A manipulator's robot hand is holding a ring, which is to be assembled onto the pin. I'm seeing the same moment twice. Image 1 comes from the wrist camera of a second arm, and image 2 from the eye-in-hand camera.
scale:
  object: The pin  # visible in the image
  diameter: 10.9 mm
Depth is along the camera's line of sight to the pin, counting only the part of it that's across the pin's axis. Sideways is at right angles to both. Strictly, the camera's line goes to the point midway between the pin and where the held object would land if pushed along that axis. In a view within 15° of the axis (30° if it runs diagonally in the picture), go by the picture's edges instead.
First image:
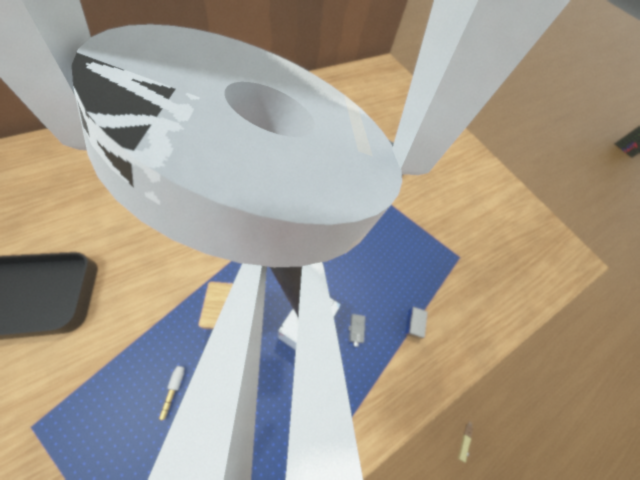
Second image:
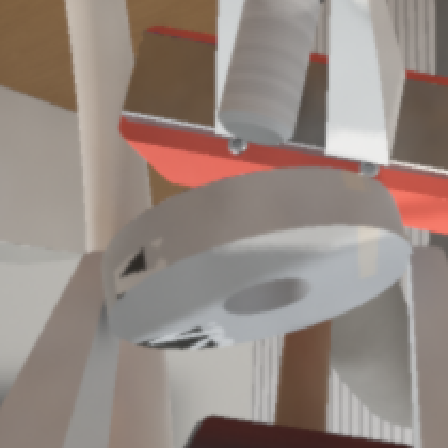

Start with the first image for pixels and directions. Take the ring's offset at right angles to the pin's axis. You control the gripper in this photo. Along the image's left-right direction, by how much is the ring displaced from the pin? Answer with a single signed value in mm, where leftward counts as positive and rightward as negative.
-2 mm
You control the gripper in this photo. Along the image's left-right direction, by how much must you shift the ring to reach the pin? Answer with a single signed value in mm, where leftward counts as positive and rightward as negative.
+2 mm
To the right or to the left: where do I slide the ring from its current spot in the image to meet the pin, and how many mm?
To the left, 2 mm
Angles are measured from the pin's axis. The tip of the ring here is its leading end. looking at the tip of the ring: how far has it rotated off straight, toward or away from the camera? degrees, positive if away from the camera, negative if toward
-4°
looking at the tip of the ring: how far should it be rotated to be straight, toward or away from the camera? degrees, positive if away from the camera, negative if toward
+4°
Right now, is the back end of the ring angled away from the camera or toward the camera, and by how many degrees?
Away from the camera, 4 degrees
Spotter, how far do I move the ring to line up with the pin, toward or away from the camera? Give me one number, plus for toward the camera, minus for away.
-4 mm
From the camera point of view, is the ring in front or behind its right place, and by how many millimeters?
In front, 4 mm
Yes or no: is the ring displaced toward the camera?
Yes
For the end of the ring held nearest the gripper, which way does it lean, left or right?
right
